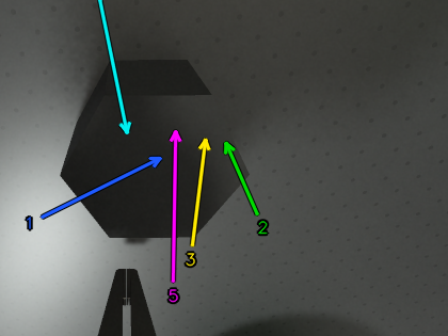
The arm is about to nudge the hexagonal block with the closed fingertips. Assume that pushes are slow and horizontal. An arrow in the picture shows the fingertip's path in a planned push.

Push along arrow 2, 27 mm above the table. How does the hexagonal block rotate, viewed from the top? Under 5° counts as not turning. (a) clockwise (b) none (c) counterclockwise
c
